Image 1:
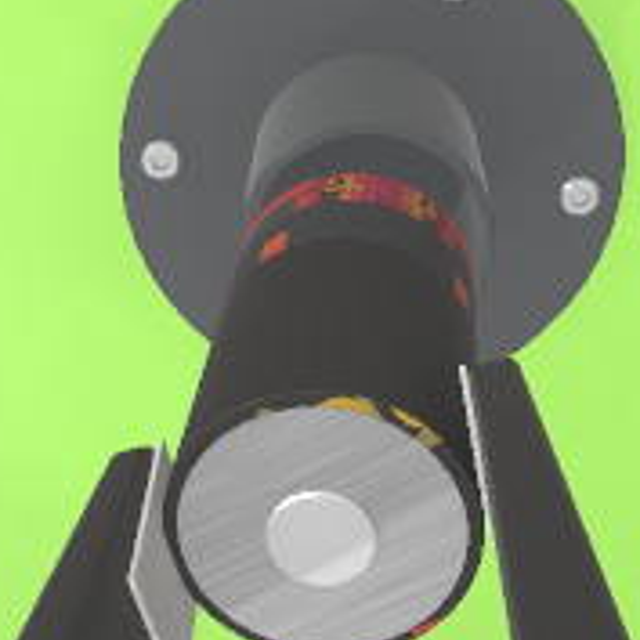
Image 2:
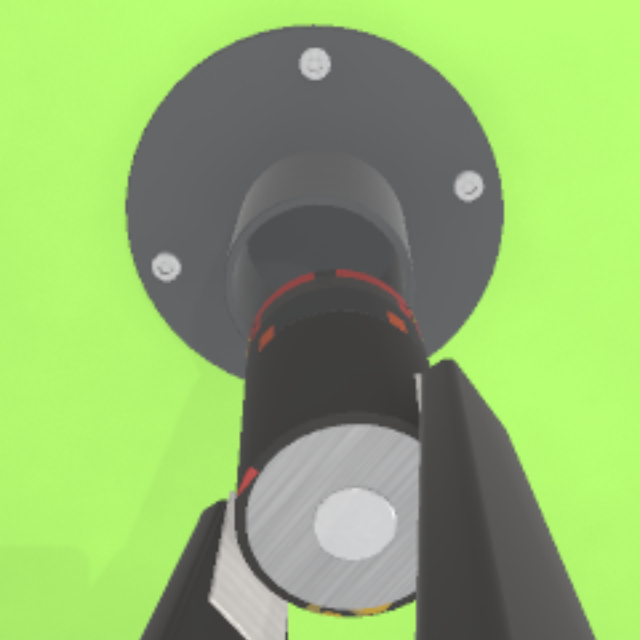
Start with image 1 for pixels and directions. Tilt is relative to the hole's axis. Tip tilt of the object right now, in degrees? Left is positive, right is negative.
-3°

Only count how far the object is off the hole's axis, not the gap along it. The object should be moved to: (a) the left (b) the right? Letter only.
b

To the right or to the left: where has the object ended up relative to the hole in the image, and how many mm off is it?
To the left, 2 mm

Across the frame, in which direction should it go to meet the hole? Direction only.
right

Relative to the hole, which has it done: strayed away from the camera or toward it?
toward
